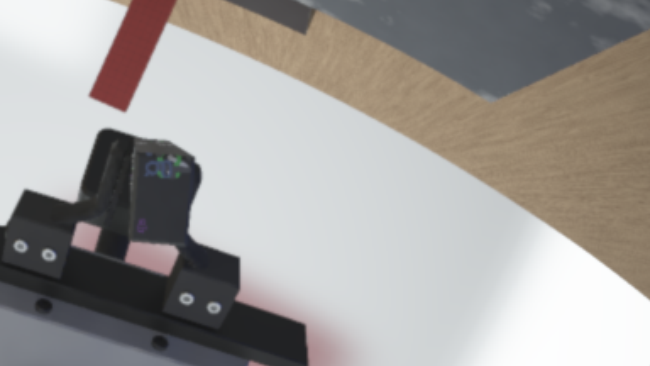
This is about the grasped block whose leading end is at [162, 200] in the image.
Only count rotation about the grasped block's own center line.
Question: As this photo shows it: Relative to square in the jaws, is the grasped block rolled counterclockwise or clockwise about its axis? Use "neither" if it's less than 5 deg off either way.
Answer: Counterclockwise
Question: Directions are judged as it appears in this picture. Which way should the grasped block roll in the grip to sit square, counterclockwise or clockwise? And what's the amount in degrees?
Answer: 12.9 deg clockwise
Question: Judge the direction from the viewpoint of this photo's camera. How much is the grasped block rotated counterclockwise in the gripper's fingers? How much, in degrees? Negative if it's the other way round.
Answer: 12.9
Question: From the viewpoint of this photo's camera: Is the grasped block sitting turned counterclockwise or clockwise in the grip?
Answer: Counterclockwise
